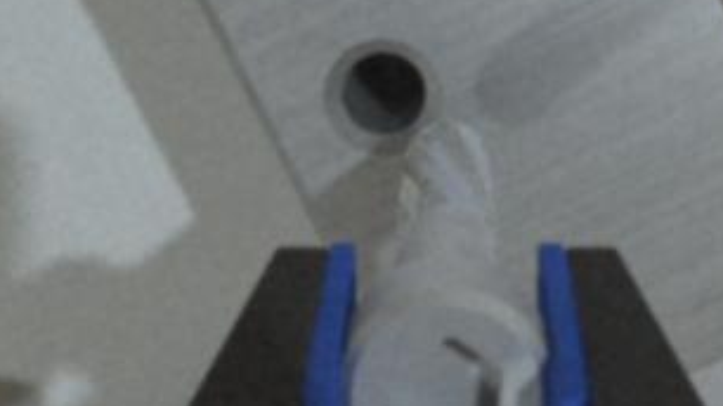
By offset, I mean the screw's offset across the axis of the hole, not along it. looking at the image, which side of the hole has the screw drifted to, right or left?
right

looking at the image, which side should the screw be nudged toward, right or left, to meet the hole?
left

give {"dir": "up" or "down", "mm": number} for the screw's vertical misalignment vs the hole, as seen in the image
{"dir": "down", "mm": 4.6}

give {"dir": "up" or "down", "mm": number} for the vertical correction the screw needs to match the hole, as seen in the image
{"dir": "up", "mm": 4.6}

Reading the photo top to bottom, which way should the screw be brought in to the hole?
Toward the top
